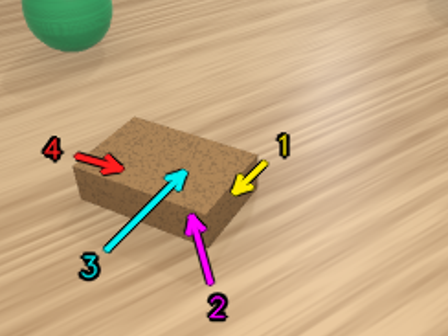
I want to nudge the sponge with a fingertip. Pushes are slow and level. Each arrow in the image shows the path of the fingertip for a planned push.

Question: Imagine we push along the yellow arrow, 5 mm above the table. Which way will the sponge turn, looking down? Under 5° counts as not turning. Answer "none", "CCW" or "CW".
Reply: CW
